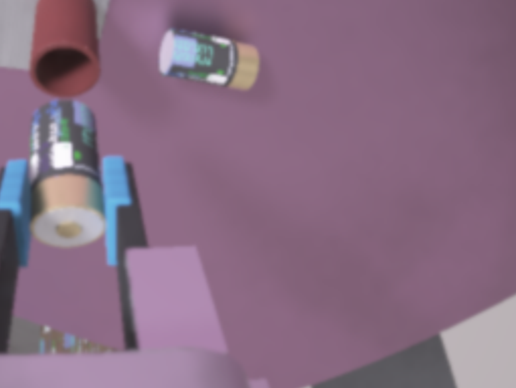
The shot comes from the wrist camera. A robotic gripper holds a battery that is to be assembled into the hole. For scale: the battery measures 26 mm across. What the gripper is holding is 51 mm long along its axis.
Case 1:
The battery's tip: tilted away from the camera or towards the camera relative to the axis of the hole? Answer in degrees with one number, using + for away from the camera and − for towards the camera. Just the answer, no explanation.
-1
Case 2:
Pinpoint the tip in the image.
(63, 123)
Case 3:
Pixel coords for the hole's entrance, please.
(64, 71)
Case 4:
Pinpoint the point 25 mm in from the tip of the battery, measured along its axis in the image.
(65, 171)
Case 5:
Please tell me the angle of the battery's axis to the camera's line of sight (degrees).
45
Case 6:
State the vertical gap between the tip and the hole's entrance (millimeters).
33.4
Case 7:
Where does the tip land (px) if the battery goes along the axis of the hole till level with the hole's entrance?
(64, 71)
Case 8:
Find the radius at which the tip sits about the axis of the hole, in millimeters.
0.3
